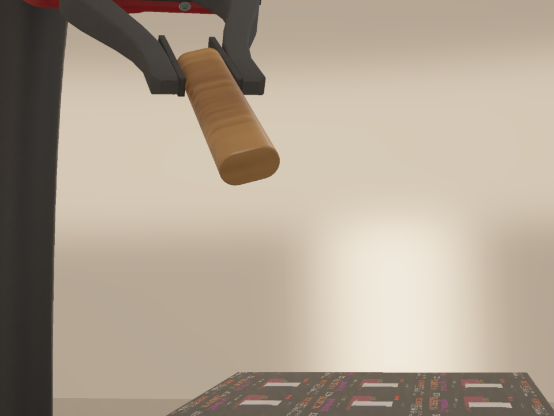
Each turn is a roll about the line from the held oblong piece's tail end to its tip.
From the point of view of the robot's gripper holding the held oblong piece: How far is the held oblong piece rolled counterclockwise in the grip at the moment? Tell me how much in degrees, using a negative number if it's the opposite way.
-15
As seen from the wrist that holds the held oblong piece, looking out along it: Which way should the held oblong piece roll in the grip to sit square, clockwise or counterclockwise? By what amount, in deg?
Counterclockwise, 15 degrees
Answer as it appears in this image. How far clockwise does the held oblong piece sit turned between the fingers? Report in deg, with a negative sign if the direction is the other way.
-15
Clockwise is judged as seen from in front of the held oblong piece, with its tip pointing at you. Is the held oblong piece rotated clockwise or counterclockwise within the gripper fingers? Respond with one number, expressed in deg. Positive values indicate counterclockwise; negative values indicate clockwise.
15
